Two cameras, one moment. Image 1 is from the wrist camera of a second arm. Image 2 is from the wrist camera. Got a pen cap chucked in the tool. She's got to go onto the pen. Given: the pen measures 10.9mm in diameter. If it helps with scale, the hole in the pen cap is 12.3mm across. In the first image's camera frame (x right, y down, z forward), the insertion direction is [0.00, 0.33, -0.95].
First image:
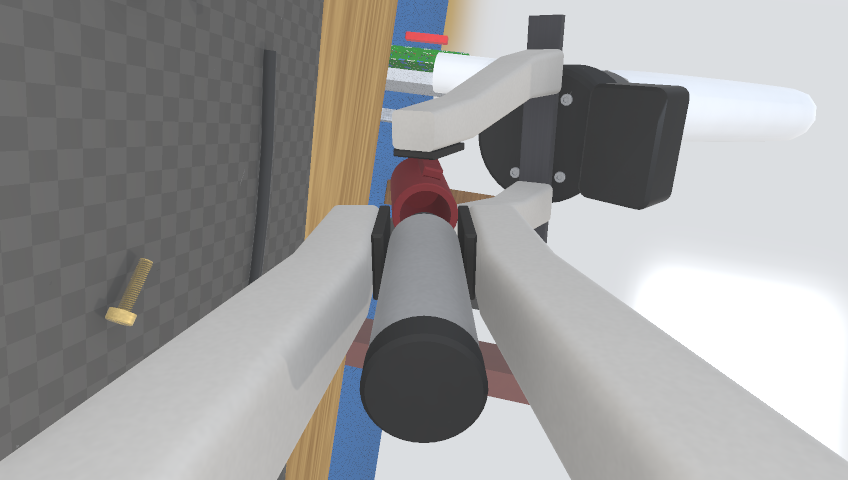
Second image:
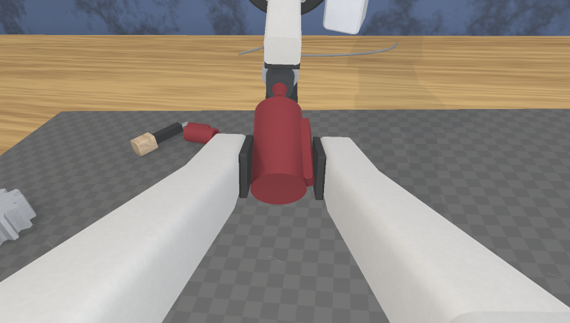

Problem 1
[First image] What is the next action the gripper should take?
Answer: Swing the pen cap's rear end 4° right, pivoting on its leading end. Then push it straight on.
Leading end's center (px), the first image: (425, 215)
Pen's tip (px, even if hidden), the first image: (423, 226)
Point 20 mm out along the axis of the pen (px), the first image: (423, 203)
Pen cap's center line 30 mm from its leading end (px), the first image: (417, 183)
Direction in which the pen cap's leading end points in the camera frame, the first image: [0.07, 0.36, -0.93]
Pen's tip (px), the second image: (279, 98)
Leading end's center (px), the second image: (278, 113)
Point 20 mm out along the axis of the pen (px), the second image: (277, 137)
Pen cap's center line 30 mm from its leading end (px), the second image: (278, 189)
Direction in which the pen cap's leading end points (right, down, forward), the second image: [-0.01, -0.79, 0.62]
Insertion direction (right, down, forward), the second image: [0.02, -0.74, 0.67]
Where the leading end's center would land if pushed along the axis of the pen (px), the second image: (279, 97)
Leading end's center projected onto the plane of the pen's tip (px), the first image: (425, 227)
